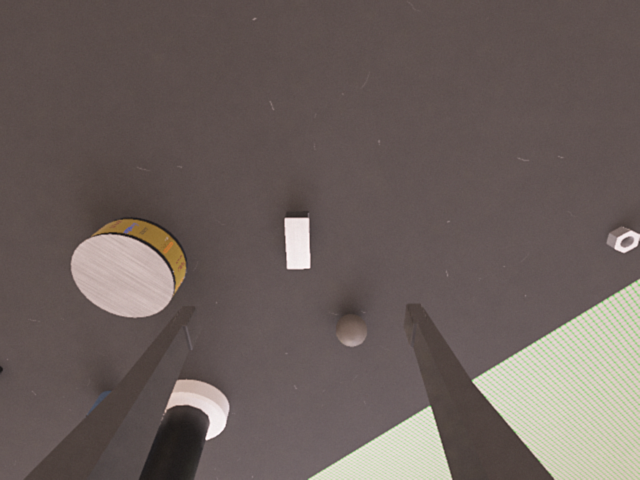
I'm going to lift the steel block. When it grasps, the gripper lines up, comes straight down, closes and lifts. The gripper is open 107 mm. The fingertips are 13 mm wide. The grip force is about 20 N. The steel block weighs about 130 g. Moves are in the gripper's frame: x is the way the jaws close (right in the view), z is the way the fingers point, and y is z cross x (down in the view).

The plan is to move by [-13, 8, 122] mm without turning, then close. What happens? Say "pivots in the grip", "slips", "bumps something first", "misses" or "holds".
misses

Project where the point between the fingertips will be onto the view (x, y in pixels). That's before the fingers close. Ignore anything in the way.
[292, 229]

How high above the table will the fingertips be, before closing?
19 mm
